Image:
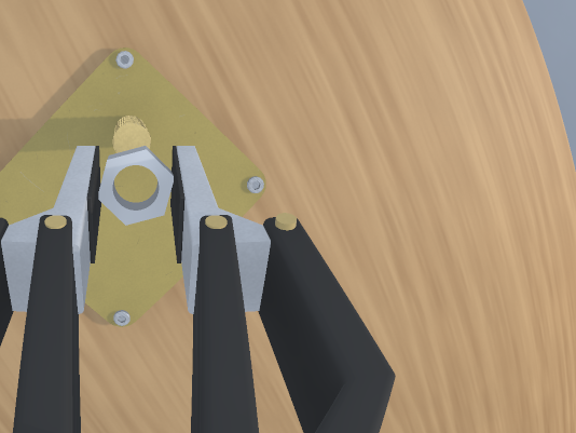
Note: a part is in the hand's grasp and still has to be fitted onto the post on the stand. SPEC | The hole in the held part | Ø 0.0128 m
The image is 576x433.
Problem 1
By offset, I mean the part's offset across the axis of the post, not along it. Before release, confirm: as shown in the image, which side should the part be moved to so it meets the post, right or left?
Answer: Left

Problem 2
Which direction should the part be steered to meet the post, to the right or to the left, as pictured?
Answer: It should be steered to the left.

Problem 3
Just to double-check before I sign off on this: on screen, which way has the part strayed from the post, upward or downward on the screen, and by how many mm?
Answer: Downward, 11.0 mm

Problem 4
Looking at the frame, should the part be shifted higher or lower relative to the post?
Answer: Higher
